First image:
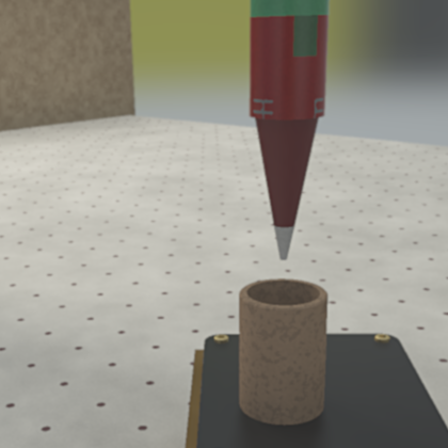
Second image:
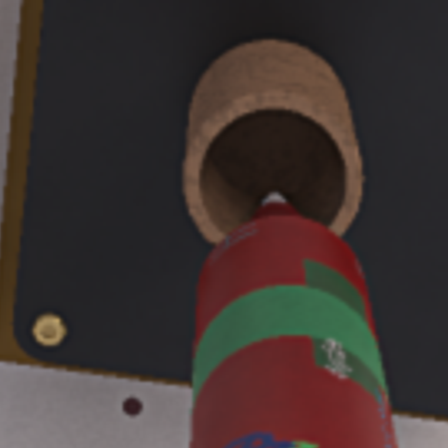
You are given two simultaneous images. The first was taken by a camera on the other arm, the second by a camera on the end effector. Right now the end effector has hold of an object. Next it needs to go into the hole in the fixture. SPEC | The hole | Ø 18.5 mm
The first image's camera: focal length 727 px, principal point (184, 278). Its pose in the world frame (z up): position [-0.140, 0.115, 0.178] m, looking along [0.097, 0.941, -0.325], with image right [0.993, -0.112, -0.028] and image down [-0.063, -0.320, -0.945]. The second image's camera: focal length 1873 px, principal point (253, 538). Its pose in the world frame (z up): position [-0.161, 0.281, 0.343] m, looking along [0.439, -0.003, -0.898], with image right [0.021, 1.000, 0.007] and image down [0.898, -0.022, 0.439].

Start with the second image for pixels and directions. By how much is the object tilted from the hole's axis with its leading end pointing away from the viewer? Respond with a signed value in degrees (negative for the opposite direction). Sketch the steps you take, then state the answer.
If it were straight, the object would be seen about 16° from end-on
It's seen about 16° from end-on
Its rear end leans 16 - 16 = 0°
Answer: 0

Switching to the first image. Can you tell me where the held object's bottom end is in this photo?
(283, 259)

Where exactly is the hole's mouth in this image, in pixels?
(283, 292)

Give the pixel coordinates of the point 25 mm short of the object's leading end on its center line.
(285, 158)

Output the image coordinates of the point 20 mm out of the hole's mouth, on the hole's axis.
(284, 215)

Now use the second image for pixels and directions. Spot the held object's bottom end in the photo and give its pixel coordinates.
(274, 200)

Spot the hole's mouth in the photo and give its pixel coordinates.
(273, 181)

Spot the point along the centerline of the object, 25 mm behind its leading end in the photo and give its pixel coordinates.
(279, 266)

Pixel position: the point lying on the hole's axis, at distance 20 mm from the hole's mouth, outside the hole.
(276, 228)

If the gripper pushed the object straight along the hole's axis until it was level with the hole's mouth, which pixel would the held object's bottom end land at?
(273, 181)

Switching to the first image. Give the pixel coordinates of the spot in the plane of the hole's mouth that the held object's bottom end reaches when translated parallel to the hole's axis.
(282, 292)

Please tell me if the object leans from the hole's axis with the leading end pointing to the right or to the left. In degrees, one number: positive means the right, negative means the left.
0
